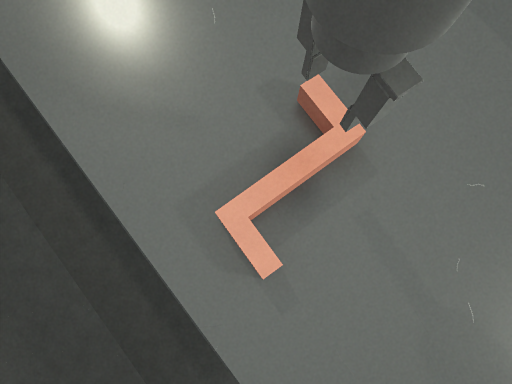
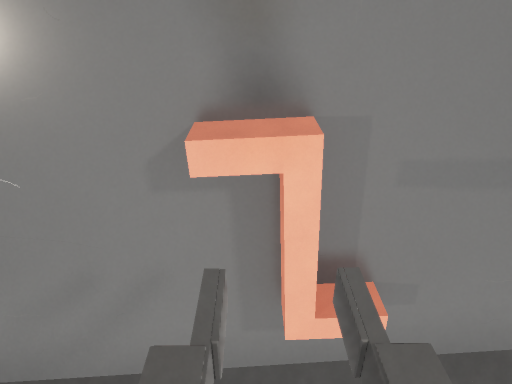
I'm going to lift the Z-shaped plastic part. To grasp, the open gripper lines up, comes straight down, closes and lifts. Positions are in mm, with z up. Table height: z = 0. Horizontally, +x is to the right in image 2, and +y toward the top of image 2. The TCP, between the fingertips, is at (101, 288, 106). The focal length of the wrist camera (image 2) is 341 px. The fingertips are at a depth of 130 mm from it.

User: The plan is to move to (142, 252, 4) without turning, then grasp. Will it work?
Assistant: No.
